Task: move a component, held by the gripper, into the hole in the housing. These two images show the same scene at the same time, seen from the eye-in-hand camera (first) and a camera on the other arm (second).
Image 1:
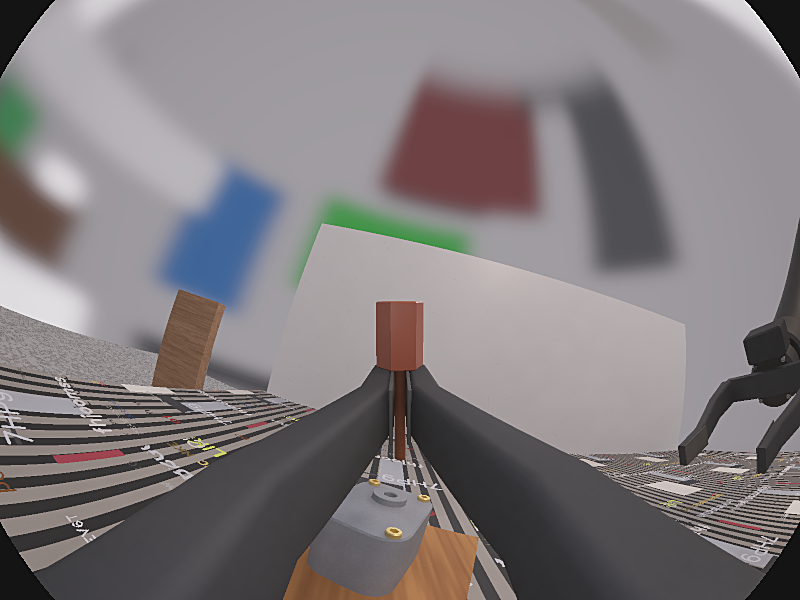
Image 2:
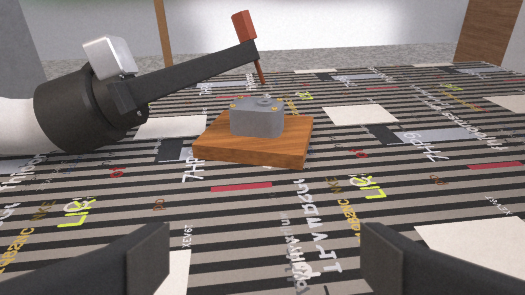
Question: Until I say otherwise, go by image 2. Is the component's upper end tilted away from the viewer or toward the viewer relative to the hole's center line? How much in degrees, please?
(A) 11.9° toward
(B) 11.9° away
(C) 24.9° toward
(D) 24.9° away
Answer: B
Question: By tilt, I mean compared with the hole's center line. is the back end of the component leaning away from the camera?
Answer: yes
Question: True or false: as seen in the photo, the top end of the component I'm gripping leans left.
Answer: True
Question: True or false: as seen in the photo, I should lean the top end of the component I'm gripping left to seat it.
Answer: False
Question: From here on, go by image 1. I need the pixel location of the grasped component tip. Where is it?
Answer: [400, 458]
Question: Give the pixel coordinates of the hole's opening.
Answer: [390, 494]
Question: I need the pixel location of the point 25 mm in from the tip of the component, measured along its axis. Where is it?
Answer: [400, 404]
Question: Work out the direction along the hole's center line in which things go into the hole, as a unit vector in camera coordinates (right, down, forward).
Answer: [-0.23, 0.93, -0.28]
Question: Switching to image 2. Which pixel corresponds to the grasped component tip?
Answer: [263, 83]
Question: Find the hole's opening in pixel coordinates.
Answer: [264, 101]
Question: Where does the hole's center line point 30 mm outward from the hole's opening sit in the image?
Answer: [263, 70]
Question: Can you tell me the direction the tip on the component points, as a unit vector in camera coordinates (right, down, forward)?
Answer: [0.33, 0.90, 0.28]
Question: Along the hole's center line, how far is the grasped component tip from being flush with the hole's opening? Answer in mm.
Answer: 17.2 mm
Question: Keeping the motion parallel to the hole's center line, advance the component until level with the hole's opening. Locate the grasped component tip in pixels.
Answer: [264, 101]
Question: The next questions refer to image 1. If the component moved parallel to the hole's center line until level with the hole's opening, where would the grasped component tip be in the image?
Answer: [390, 494]
